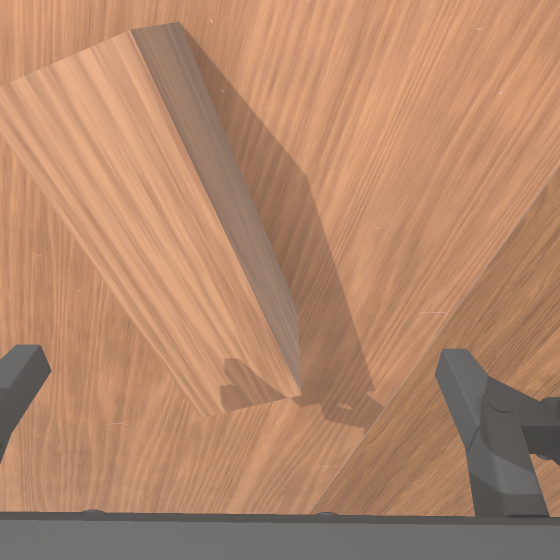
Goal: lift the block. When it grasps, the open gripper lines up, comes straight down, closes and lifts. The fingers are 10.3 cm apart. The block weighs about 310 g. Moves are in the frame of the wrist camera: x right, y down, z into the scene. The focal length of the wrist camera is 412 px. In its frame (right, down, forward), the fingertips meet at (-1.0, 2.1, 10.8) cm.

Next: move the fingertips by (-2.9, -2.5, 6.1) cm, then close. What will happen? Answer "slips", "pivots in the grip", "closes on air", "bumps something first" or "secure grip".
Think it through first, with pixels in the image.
Open fingertips: (58, 269) and (310, 271)
Their height above the table: 5.2 cm
Way in: clear.
The fingers overlap it by 1.2 cm from their tips.
Width at the pads: 5.7 cm
Once gripped, the pads press on it about 20° from head-on.
Weight: about 310 g
Center of mass: (190, 239), 0.4 cm horizontally from the middle of where it's gripped
The pads can hold that.
Answer: secure grip

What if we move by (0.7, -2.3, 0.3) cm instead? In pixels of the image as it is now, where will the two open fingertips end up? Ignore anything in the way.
(76, 269) and (459, 273)

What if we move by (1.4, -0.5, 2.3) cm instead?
(130, 330) and (454, 333)
